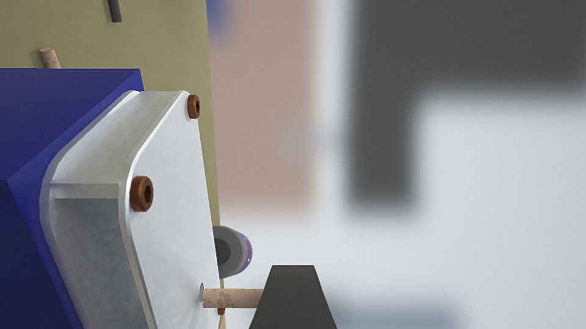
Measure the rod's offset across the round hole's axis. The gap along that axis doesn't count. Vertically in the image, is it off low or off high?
Low
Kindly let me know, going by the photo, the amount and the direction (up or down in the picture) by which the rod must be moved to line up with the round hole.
Up, 1.5 mm
